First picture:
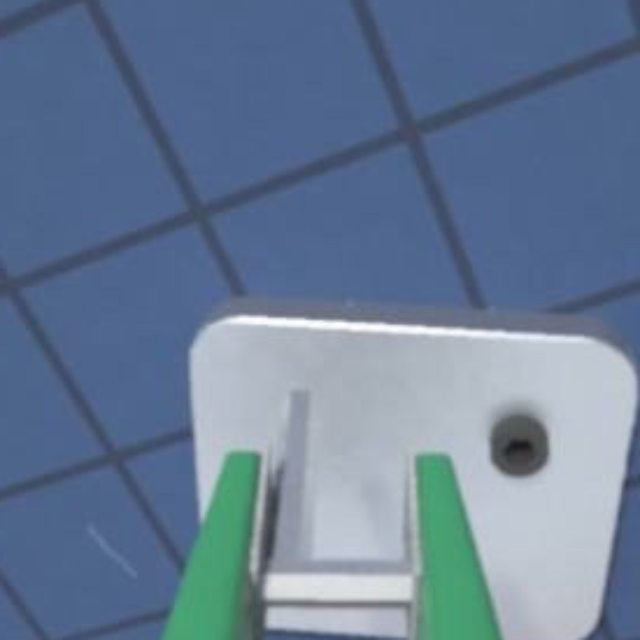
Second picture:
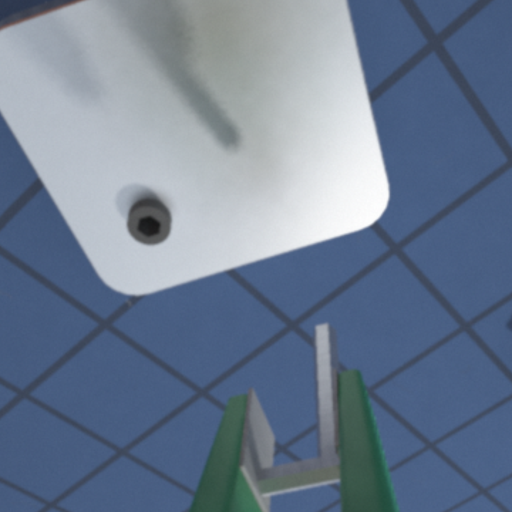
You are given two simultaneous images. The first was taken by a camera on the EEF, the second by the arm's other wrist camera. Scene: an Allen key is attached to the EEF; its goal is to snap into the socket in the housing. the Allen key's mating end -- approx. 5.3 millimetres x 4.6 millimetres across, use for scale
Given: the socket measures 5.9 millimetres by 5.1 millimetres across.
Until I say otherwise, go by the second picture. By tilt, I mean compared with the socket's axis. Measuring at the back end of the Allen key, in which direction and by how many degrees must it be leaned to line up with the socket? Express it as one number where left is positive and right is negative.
-4.8°

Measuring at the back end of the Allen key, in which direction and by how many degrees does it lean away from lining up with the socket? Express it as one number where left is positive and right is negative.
+4.8°

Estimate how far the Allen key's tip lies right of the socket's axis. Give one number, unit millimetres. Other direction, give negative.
39

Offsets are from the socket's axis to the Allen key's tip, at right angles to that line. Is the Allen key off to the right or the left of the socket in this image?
The right

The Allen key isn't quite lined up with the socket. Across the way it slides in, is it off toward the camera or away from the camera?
away

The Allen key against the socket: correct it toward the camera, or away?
toward the camera

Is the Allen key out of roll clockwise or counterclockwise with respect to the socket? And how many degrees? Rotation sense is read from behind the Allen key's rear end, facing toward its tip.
Counterclockwise, 0.3 degrees

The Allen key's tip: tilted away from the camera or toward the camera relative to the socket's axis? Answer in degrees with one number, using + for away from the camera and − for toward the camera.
-1.7
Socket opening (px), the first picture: [519, 452]
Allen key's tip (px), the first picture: [301, 403]
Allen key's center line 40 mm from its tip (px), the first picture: [285, 590]
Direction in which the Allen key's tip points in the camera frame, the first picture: [-0.01, -0.53, 0.85]
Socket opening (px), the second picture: [149, 226]
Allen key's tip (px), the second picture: [324, 331]
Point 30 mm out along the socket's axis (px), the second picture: [138, 301]
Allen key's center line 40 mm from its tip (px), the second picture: [332, 473]
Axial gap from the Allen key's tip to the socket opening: 27 mm
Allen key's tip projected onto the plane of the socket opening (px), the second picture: [311, 265]
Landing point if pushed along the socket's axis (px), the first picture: [324, 316]
